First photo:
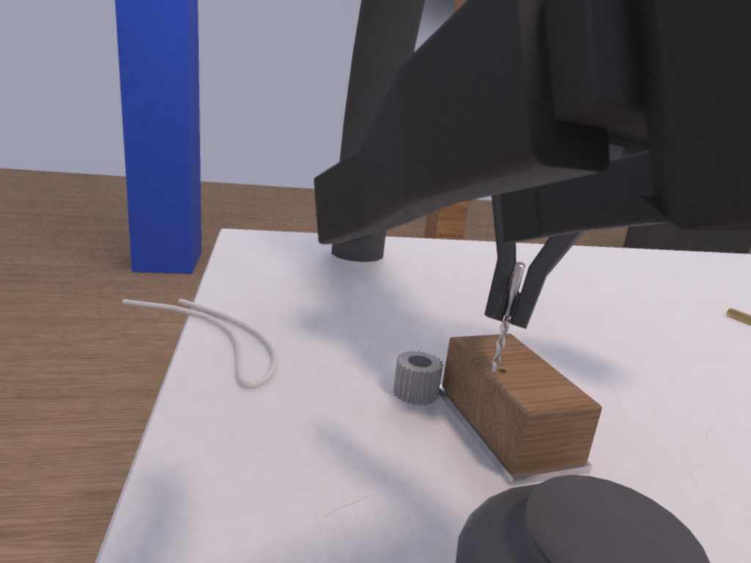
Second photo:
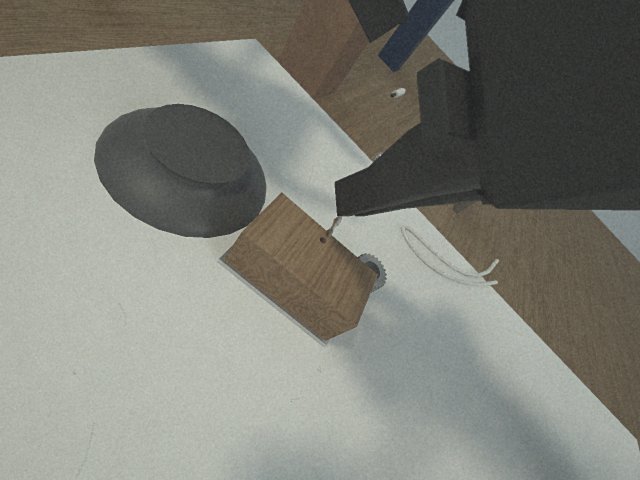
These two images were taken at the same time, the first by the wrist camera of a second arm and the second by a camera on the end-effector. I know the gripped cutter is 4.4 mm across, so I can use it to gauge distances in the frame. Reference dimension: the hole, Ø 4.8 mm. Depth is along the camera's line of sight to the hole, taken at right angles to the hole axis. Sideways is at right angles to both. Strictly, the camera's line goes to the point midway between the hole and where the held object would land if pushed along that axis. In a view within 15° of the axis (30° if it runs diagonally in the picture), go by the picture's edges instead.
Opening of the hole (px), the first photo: [501, 370]
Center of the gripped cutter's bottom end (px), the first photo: [493, 370]
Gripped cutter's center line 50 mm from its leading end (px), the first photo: [514, 287]
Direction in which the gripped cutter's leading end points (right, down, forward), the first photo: [-0.09, 0.87, 0.49]
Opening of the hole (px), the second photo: [323, 240]
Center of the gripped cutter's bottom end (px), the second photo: [327, 235]
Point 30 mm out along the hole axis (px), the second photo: [352, 214]
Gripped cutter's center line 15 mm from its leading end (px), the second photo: [338, 219]
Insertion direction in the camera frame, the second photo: [-0.51, 0.47, 0.72]
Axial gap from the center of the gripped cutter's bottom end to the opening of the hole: 0.5 mm
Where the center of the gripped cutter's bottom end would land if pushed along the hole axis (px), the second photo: [326, 235]
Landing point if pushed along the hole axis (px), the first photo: [493, 371]
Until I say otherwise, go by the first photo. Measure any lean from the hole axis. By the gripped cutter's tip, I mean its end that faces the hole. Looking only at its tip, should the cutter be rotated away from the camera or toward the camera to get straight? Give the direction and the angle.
Toward the camera, 9°
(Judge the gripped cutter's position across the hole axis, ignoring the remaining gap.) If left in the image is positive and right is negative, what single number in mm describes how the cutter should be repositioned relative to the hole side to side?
-4.3 mm
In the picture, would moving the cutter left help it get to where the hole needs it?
No
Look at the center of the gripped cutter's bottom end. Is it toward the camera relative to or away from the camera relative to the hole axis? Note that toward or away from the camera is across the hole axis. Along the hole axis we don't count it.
Toward
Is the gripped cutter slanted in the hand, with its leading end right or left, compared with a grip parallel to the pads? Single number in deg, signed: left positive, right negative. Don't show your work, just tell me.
0
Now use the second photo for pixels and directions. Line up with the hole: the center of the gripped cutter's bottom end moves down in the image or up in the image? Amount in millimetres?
Down, 0.7 mm
